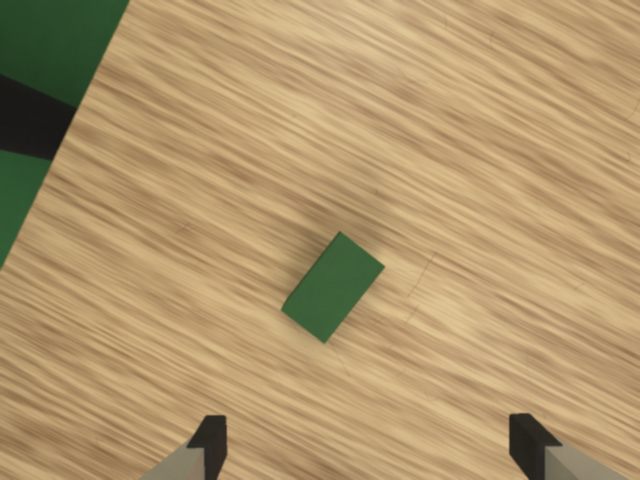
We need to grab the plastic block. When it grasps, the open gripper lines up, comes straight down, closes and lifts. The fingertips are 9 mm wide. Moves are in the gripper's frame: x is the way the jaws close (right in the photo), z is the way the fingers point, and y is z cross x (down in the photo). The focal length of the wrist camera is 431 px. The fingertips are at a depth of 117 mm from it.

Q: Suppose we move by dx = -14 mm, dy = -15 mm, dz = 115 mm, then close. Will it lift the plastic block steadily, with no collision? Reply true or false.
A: true

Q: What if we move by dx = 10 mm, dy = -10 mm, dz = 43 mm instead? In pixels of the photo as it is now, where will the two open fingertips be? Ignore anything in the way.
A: (281, 352) and (487, 350)

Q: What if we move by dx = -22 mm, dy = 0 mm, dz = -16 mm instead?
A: (118, 468) and (440, 467)

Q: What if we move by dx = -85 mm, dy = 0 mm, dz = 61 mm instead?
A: (58, 363) and (239, 361)

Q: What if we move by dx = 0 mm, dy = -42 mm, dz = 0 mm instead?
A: (225, 282) and (510, 279)

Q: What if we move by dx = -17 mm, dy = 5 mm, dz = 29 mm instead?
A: (196, 408) and (420, 406)

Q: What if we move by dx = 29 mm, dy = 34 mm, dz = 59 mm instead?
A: (333, 444) and (518, 443)

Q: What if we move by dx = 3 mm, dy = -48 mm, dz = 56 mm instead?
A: (264, 246) and (457, 243)
